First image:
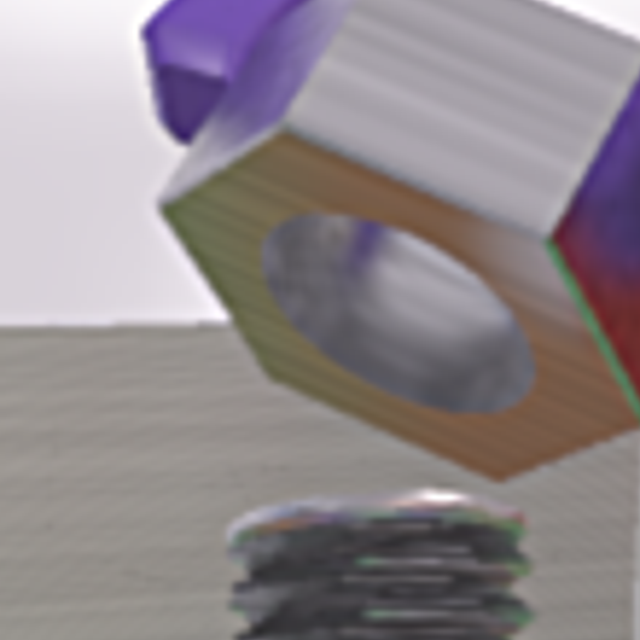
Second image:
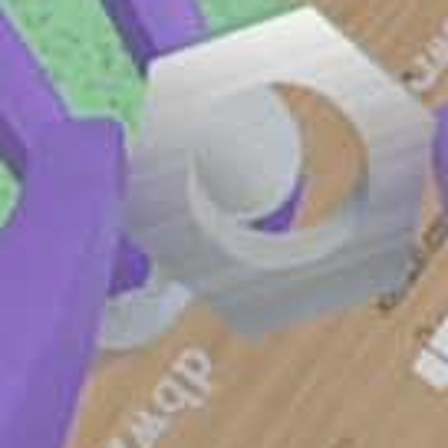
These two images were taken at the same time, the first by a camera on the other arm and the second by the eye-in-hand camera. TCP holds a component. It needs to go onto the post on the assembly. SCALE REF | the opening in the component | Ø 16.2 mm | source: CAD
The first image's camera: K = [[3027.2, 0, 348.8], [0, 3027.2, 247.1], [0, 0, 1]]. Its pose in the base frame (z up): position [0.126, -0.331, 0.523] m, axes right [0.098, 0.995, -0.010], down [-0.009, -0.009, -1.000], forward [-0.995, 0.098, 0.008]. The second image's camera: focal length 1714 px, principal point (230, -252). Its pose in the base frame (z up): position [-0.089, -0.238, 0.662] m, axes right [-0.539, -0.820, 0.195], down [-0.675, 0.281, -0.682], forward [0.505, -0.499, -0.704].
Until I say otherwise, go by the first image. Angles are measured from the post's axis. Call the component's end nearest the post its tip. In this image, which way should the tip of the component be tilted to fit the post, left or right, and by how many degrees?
Right, 28 degrees
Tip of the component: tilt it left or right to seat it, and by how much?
Right by 28°
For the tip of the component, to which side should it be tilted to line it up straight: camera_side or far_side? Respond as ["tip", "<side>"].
["tip", "far_side"]
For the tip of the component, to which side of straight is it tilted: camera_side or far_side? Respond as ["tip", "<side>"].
["tip", "camera_side"]
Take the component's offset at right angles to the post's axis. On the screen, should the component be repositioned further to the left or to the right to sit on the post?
It should be repositioned further to the left.
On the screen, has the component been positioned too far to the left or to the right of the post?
It has been positioned too far to the right.
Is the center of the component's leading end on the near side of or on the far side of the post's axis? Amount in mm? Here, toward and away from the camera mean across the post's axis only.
4 mm to the far side
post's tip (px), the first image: (377, 521)
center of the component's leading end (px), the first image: (395, 316)
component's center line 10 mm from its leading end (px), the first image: (475, 179)
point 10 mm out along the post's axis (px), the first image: (370, 332)
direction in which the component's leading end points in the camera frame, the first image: [-0.44, 0.74, -0.50]
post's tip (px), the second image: (234, 143)
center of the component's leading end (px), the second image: (276, 147)
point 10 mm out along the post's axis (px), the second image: (268, 114)
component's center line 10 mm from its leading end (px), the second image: (277, 166)
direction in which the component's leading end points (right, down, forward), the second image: [0.02, 0.06, 1.00]
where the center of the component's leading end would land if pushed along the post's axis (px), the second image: (235, 180)
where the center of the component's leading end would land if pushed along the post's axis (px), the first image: (404, 533)
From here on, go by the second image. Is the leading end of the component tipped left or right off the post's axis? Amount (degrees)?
19° right
